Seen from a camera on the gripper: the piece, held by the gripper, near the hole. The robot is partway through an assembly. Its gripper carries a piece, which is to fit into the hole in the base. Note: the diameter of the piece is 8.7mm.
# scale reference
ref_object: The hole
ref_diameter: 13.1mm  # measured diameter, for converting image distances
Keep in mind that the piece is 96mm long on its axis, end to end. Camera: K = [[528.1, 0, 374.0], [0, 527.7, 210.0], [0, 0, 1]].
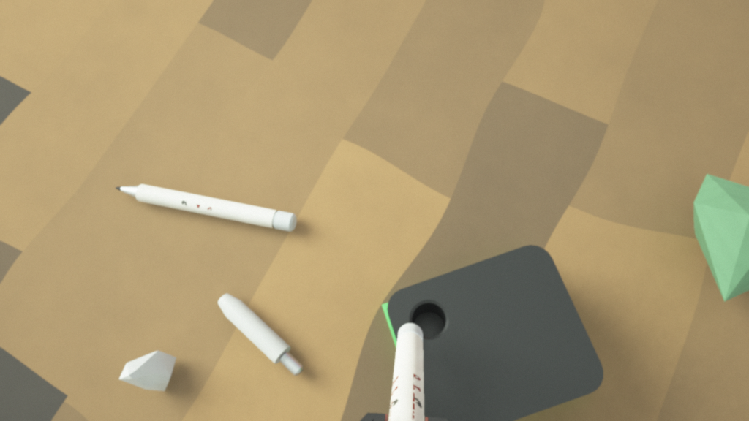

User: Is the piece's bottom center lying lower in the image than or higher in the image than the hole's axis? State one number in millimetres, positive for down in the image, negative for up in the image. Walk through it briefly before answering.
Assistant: Bottom at (410, 334), hole at (428, 319)
Gap along the axis ≈ 12.1 mm
Pushed straight in, it lands at (411, 337)
Its miss has a component of 17.7 px down in the image
Scale that way ≈ 2.68 px/mm
Offset = 17.7 / 2.68 = 6.6 mm
Answer: 6.6
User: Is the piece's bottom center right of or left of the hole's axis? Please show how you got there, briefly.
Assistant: Bottom at (410, 334), hole at (428, 319)
Gap along the axis ≈ 12.1 mm
Pushed straight in, it lands at (411, 337)
Its miss has a component of 18.0 px left
Scale that way ≈ 2.64 px/mm
Offset = 18.0 / 2.64 = 6.8 mm
Answer: left
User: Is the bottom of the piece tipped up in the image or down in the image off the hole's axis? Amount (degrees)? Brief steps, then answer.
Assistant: Bottom at (410, 334)
50 mm back along its center line: (407, 403)
If it were straight, that would be at (404, 314)
The difference has a component of 87.7 px down in the image
At about 3.89 px/mm, that's 87.7 / 3.89 = 22.5 mm
Its top leans asin(22.5 / 50) = 27° that way, so its bottom points up in the image
Answer: up, 27°
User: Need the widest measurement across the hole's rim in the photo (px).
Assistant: 35 px
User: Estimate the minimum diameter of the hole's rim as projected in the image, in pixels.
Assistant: 34 px
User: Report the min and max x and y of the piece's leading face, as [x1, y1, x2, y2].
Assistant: [401, 325, 419, 342]
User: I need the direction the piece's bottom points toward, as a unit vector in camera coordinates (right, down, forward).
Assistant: [0.08, -0.14, 0.99]
